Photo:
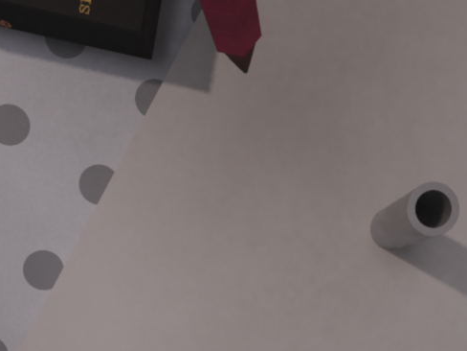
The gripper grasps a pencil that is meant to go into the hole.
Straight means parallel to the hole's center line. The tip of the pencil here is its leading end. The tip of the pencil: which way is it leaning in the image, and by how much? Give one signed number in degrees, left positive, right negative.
-5.8°

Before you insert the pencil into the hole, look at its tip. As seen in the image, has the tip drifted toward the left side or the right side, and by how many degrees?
The right side, 5.8 degrees

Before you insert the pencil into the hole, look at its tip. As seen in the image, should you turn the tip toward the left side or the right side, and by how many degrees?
The left side, 5.8 degrees

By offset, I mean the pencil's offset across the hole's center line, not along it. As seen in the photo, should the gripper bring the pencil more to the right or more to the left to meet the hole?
It should bring it more to the right.

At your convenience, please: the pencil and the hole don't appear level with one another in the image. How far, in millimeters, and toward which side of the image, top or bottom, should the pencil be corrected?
Toward the bottom, 16 mm
